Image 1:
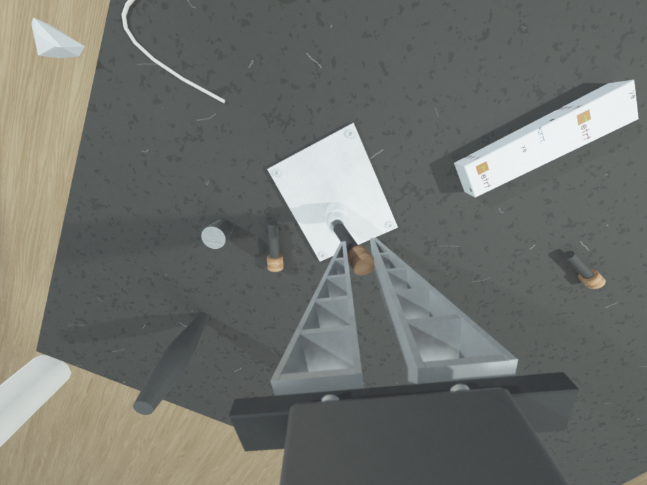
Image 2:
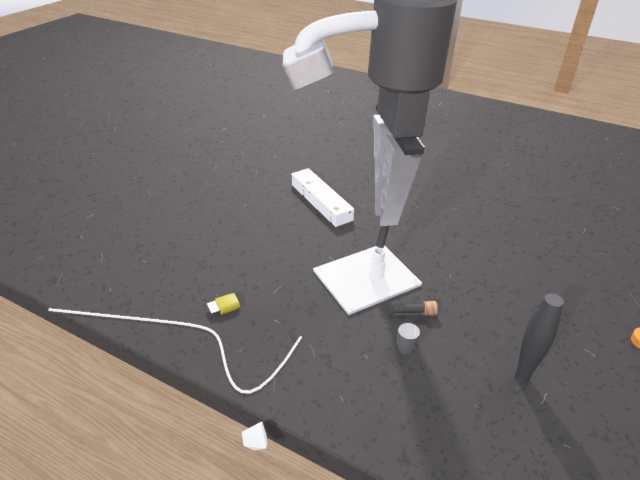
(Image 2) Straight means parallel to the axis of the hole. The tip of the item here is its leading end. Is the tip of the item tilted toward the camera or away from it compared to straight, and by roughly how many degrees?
Toward the camera, 22°
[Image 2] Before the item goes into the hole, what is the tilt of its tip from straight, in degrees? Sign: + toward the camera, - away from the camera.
+22°
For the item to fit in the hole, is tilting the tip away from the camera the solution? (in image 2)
Yes
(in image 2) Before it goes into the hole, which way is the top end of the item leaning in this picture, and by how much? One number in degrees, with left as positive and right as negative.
-8°
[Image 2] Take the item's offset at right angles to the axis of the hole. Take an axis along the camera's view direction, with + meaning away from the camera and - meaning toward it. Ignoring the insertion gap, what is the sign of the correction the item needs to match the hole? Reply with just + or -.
-
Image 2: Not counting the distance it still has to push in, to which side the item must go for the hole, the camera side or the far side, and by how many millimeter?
To the camera side, 1.1 mm.
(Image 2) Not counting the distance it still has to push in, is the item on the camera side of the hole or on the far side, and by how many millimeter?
On the far side, 1.1 mm.
